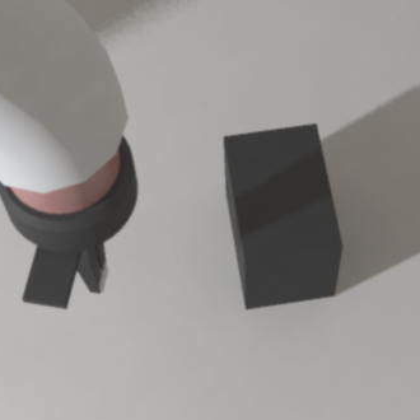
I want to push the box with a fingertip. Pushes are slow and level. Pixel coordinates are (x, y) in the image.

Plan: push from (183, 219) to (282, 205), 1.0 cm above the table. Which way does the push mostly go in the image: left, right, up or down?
right

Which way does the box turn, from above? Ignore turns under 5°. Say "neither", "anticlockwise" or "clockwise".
clockwise
